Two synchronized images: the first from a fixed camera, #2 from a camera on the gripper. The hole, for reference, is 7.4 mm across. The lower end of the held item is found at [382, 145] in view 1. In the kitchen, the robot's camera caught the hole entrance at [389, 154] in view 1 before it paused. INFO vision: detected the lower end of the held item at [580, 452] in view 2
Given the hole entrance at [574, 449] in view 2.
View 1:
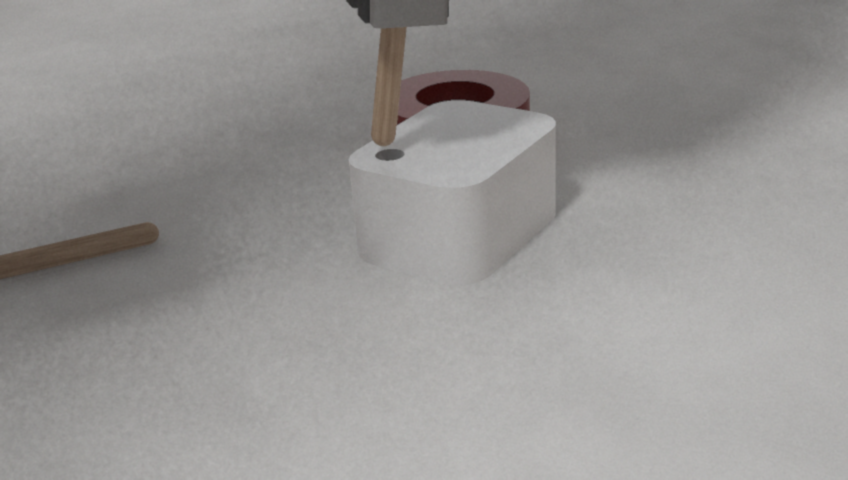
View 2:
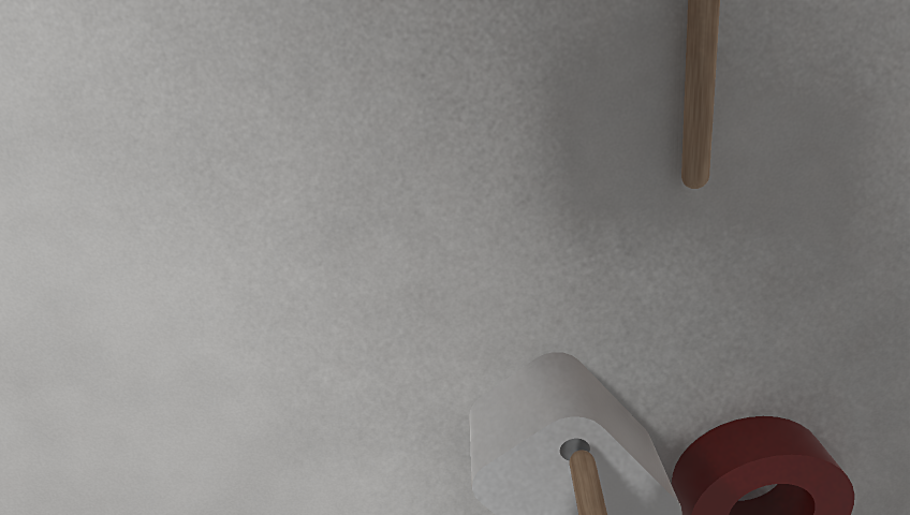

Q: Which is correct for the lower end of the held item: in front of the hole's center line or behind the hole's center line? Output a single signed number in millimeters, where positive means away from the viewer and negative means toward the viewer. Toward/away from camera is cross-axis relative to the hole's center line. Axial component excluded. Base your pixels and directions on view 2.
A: -1.3

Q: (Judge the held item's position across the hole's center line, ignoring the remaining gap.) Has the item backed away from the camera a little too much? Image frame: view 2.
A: No

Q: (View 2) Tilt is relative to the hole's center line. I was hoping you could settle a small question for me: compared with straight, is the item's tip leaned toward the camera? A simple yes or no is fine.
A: Yes

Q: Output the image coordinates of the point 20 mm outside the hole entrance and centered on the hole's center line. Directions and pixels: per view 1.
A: [383, 77]

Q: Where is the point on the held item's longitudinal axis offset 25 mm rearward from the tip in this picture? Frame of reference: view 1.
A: [391, 46]

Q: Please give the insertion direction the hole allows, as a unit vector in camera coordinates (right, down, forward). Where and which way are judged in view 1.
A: [0.06, 0.88, 0.47]

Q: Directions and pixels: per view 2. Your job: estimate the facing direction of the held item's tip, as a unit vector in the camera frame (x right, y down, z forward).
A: [0.00, -0.58, 0.82]

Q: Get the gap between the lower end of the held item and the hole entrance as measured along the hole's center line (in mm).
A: 2.5 mm

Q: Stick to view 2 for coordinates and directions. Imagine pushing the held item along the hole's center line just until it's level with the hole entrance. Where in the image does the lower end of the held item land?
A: [578, 445]

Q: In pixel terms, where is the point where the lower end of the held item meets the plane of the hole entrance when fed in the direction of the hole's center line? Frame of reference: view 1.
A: [383, 154]

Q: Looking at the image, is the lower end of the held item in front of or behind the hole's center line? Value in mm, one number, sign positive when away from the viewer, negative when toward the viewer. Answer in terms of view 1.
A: 0.3

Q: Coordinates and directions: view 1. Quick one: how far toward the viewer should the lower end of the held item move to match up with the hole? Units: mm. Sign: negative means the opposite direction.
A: 0.3
